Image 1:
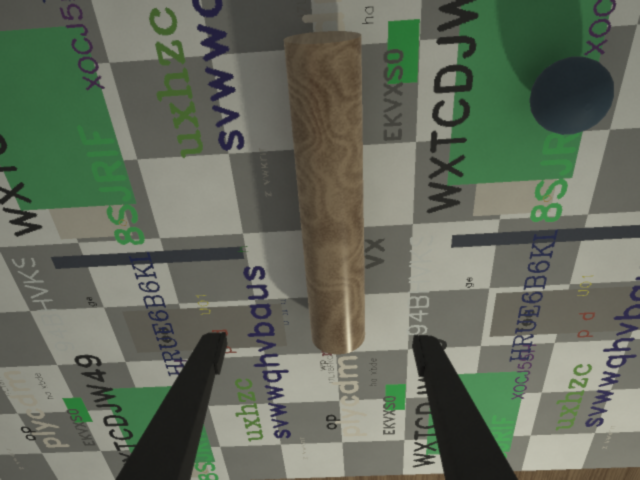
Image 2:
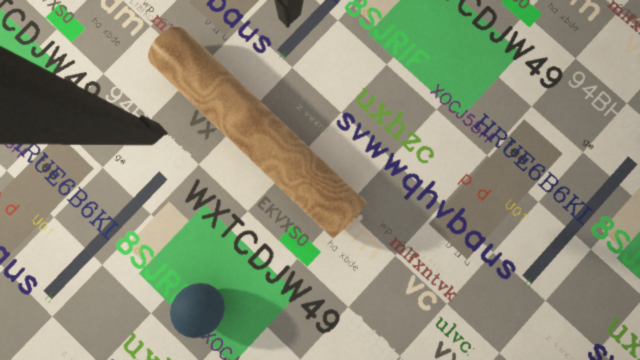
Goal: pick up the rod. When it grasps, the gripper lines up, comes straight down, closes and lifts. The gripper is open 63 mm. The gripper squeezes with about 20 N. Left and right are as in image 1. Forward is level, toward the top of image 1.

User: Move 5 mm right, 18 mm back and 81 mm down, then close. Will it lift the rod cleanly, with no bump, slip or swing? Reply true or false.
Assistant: true

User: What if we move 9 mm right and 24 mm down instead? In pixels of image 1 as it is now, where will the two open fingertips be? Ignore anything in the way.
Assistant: [262, 294] and [427, 296]

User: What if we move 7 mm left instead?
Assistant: [206, 337] and [392, 339]

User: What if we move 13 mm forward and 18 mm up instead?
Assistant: [211, 347] and [427, 350]
